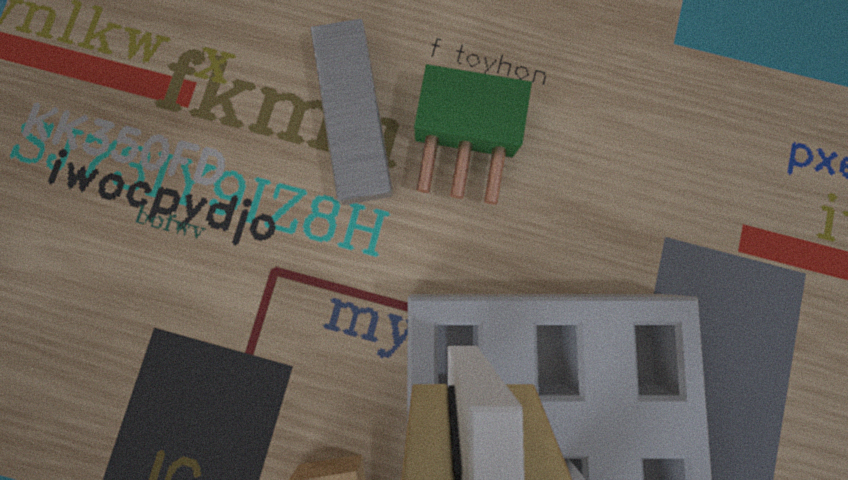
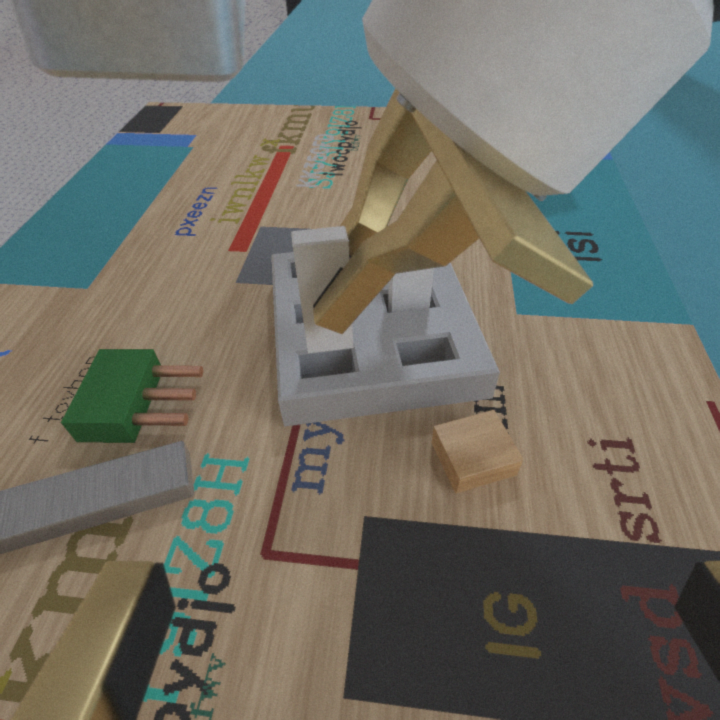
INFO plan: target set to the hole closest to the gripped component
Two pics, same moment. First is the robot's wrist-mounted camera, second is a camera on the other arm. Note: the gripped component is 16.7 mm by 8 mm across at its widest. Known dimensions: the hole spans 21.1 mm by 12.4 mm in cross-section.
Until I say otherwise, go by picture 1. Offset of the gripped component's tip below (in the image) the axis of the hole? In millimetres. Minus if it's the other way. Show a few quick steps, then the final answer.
Tip at (462, 376), hole at (458, 361)
Gap along the axis ≈ 9.1 mm
Pushed straight in, it lands at (459, 367)
Its miss has a component of 6.6 px down in the image
Scale that way ≈ 3.39 px/mm
Offset = 6.6 / 3.39 = 1.9 mm
Answer: 1.9
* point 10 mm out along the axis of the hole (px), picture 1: (462, 369)
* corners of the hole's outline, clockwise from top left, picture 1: (438, 325), (478, 325), (479, 397), (438, 397)
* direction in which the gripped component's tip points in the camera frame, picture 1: [0.00, 0.10, 0.99]
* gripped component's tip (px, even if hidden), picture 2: (329, 343)
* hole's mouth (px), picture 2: (326, 361)
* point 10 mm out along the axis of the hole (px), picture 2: (324, 343)
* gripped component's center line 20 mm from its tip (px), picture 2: (325, 303)
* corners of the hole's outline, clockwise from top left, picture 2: (298, 352), (351, 346), (355, 369), (300, 376)
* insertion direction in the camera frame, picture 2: [0.02, 0.67, 0.74]
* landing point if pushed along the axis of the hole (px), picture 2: (331, 360)
